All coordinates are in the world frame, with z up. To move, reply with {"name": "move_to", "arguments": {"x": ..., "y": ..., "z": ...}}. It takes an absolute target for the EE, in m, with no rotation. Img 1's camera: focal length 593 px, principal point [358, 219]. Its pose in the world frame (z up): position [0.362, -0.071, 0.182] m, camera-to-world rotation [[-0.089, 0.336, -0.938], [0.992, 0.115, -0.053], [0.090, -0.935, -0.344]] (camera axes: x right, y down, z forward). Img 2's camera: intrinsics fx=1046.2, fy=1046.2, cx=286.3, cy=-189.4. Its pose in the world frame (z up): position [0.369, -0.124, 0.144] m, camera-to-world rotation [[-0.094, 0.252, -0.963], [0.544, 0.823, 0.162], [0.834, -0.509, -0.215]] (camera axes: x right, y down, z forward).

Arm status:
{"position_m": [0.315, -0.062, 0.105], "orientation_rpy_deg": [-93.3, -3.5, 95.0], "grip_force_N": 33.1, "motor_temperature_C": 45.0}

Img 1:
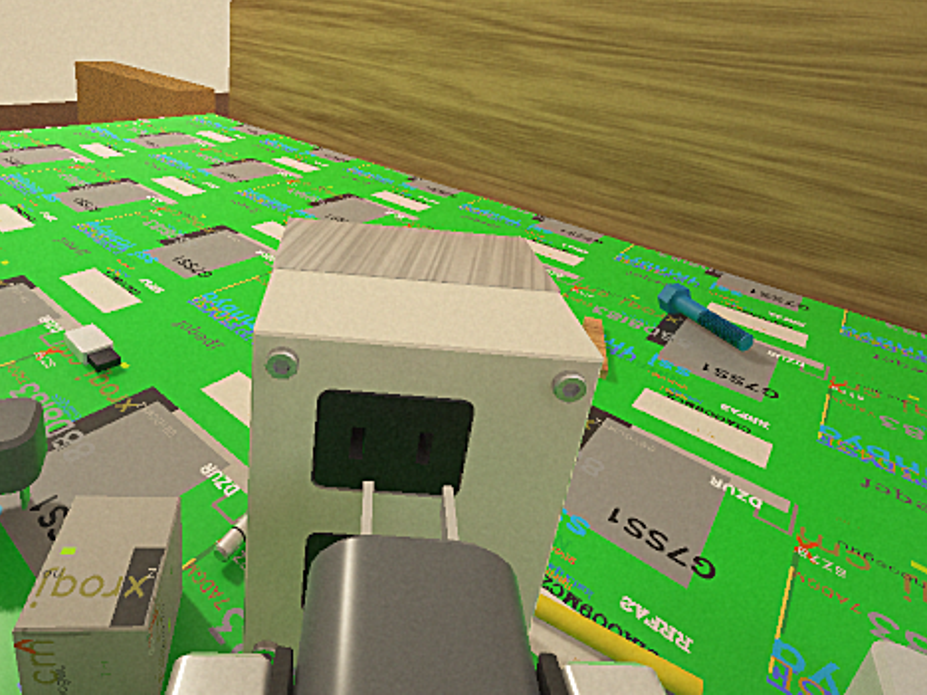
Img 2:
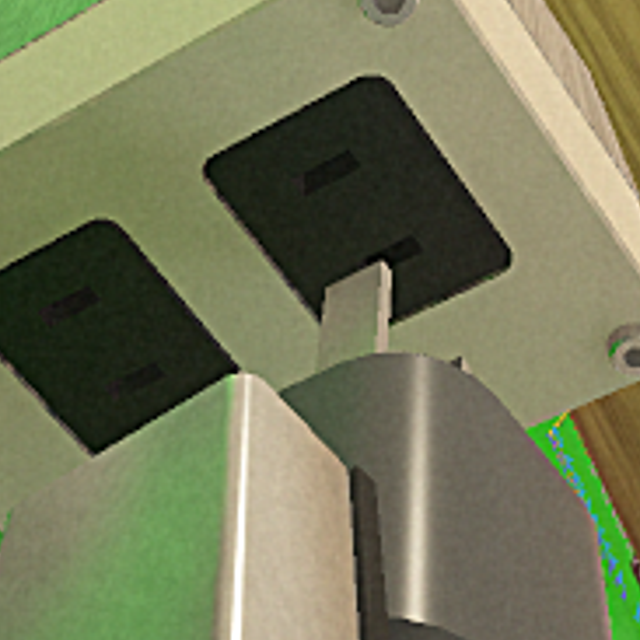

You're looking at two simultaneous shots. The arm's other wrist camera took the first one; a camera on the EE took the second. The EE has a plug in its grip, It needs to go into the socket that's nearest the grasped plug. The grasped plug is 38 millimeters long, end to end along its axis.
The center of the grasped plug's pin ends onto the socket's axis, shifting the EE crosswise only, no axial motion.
{"name": "move_to", "arguments": {"x": 0.315, "y": -0.064, "z": 0.102}}

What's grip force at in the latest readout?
33.1 N
